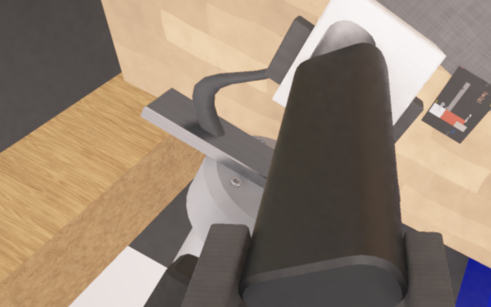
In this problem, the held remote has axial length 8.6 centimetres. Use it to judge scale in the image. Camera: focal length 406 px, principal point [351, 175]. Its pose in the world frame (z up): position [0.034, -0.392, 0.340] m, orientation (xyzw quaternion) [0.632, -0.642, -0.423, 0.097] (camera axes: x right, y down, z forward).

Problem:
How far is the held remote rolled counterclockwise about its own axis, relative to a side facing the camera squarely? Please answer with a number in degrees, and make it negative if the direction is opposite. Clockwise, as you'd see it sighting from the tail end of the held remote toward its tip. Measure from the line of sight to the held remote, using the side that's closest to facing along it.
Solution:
+24.8
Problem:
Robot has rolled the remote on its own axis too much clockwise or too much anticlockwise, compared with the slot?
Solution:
clockwise
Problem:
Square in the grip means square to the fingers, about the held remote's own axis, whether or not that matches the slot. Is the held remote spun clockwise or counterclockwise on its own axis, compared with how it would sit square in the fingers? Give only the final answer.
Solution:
Counterclockwise
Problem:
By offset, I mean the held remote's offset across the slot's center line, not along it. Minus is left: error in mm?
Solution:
2 mm
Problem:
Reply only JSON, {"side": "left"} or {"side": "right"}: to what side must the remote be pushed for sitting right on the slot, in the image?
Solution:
{"side": "left"}
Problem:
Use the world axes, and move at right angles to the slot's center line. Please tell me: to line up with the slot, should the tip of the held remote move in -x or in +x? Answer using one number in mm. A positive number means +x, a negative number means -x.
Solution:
+2
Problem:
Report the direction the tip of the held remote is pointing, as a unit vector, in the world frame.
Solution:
[0.00, 0.40, -0.92]
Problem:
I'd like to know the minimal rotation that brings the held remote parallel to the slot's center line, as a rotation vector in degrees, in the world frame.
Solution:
[2, 15, 7]
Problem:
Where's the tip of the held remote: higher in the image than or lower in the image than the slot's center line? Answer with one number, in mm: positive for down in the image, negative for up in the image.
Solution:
+1
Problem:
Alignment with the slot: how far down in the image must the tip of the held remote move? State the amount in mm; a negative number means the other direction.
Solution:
-1
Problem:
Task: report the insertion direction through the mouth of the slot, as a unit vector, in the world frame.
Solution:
[-0.28, 0.41, -0.87]
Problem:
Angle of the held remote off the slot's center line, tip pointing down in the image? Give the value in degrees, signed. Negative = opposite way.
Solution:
-16.5
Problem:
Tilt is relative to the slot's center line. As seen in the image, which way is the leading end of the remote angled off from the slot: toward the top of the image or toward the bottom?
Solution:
top
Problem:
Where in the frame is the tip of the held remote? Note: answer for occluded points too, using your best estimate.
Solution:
[341, 74]
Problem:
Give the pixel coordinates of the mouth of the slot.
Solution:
[336, 68]
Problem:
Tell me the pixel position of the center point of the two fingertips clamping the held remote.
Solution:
[326, 239]
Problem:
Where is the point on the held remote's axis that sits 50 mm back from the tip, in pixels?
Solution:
[332, 171]
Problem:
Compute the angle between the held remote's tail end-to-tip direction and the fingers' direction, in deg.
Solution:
0.0°
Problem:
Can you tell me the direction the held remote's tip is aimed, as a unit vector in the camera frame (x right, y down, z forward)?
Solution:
[0.02, -0.67, 0.74]
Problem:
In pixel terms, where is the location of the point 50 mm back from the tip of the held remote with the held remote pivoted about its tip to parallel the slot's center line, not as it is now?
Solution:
[326, 120]
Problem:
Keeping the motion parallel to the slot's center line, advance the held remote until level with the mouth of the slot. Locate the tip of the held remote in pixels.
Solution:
[341, 72]
